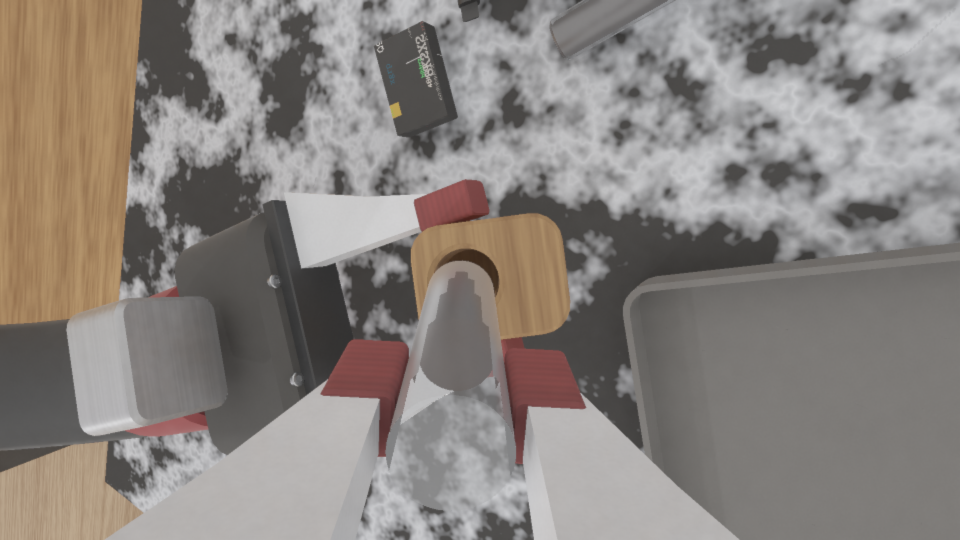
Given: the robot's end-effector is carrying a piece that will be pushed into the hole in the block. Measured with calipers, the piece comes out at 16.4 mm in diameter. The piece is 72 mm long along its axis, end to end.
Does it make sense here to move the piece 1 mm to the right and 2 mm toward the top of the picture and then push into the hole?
No. Swing the piece's tail end 2° to the left and 13° toward the top of the picture, pivoting on its tip. Then make that move, and guide it straight in.
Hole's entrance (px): (465, 281)
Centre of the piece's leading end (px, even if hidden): (460, 291)
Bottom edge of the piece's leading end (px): (460, 319)
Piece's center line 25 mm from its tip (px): (458, 326)
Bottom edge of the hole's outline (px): (465, 315)
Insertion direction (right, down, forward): [0.03, -0.02, 1.00]
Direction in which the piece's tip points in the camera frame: [-0.02, -0.25, 0.97]
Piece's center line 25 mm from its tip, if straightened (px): (453, 299)
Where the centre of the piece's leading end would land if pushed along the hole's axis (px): (463, 289)
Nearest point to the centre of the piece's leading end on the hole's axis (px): (463, 283)
